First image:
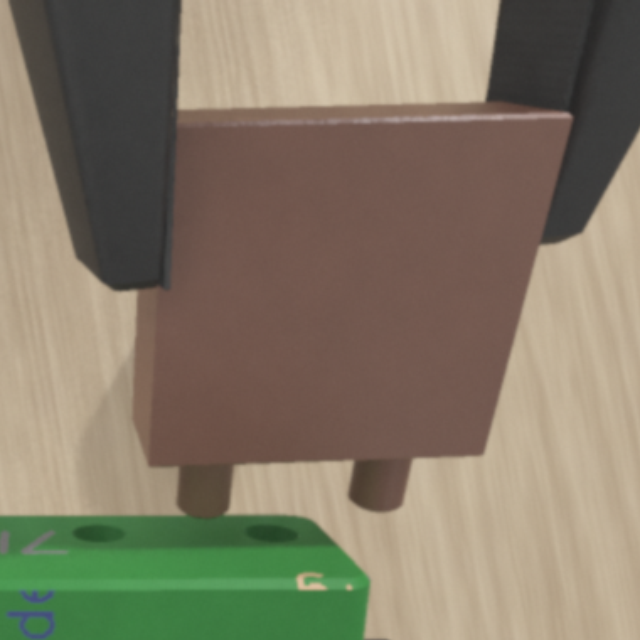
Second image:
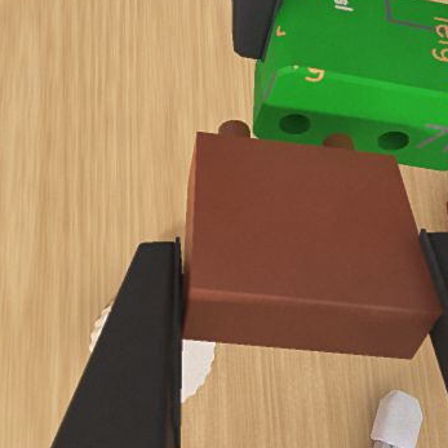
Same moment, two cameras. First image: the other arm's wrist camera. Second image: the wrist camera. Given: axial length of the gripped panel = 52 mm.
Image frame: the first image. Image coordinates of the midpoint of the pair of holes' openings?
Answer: (184, 533)

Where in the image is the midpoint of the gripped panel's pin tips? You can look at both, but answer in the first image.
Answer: (288, 504)

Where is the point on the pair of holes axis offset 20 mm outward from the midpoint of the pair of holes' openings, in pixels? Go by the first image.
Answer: (191, 397)

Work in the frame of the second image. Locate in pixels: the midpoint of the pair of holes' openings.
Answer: (344, 132)

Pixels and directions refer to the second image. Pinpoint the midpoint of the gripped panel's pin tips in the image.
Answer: (286, 137)

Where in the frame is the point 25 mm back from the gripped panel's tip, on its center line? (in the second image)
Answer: (295, 215)

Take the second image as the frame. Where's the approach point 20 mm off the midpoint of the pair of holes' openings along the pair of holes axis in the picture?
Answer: (349, 202)

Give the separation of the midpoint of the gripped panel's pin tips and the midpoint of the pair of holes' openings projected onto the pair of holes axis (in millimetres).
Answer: 4.4

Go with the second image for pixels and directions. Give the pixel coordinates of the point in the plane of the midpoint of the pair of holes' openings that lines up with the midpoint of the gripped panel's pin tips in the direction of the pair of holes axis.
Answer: (285, 122)

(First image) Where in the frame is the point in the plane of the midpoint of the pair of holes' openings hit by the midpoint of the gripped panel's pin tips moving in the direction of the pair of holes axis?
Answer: (286, 533)

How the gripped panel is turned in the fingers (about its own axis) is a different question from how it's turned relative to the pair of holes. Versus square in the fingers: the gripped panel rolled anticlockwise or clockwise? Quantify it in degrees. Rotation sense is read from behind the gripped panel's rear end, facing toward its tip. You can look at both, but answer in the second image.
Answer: 10 deg clockwise

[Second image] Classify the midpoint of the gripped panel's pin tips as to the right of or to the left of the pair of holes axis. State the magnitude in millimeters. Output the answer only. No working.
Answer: 13.9 mm left

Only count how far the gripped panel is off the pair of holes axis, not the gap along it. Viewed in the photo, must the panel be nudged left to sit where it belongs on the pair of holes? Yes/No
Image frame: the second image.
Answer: No

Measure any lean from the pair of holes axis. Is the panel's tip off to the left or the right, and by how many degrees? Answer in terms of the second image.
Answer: The left, 5°

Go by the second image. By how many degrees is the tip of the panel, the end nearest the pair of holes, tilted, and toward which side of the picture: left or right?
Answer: 5° to the left

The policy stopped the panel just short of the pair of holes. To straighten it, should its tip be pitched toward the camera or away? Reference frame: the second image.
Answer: Its tip should be pitched toward the camera.

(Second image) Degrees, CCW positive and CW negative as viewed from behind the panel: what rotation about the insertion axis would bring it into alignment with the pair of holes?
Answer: -2°

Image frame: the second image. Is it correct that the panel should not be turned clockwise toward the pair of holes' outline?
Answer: No

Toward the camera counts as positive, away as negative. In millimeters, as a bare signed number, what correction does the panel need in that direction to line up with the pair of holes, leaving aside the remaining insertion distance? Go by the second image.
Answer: -4.9
